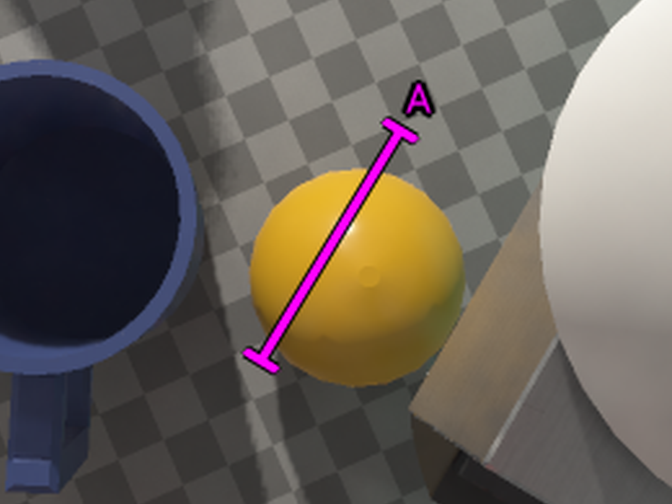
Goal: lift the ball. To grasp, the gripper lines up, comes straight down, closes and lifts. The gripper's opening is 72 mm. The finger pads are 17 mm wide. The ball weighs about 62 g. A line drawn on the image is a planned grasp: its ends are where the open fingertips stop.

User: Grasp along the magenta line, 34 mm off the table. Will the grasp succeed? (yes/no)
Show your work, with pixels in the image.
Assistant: Open fingertips: (261, 360) and (400, 130)
Way in: clear.
The fingers overlap it by 24 mm from their tips.
Width at the pads: 56 mm
Once gripped, the pads press on it about 10° from head-on.
Weight: about 62 g
Center of mass: (356, 277), 11 mm horizontally from the middle of where it's gripped
The pads can hold that.
Answer: yes
